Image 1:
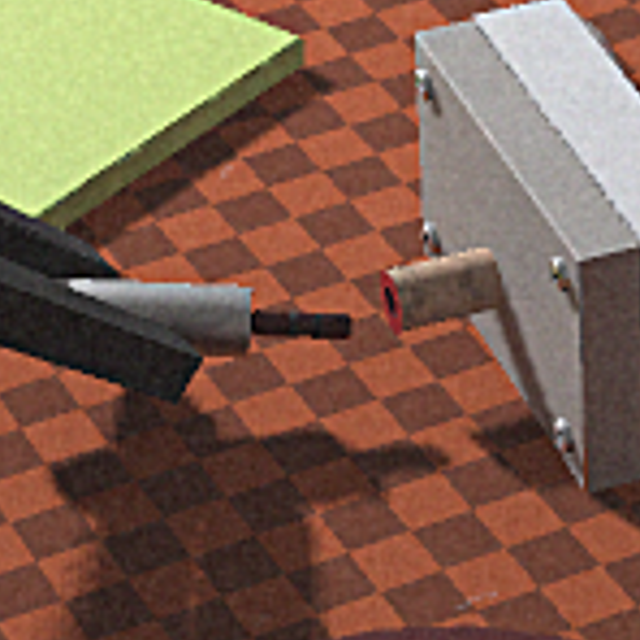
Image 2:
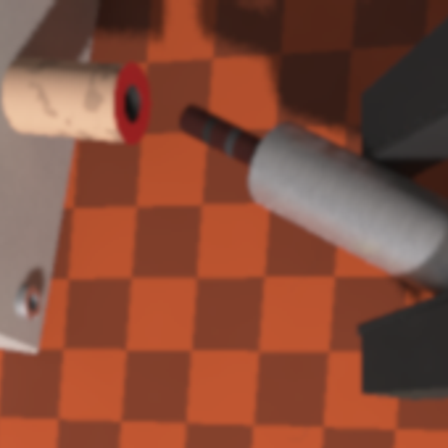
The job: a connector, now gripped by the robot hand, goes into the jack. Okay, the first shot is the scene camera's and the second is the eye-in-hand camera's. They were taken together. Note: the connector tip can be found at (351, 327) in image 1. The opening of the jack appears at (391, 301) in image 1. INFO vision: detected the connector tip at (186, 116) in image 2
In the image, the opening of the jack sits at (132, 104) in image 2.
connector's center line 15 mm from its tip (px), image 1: (243, 322)
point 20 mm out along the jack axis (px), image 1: (254, 334)
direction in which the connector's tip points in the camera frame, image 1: [1.00, 0.04, -0.02]
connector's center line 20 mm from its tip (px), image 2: (317, 184)
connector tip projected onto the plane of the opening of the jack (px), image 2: (142, 113)
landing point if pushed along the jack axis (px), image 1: (391, 317)

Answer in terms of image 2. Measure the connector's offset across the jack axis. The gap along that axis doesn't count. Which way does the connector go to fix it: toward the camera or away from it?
Toward the camera, 2 mm.

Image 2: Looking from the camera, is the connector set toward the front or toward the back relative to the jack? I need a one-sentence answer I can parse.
It is set toward the back.

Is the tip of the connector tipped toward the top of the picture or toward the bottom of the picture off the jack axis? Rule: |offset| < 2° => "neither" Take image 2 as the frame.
up

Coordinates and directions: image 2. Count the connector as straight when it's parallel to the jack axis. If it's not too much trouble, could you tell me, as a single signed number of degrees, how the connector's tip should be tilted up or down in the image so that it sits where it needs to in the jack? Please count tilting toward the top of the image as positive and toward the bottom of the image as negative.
-17°

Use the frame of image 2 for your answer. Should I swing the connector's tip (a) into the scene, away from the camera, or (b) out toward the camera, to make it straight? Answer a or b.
b

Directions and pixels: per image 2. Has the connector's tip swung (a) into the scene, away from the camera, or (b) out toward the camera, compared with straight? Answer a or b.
a

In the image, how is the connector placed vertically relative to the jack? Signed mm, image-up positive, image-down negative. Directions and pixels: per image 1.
-2 mm

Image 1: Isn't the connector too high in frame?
No

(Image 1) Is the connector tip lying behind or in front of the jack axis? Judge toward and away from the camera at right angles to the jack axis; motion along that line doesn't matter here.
behind

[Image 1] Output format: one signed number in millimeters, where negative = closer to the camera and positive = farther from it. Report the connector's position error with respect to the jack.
2
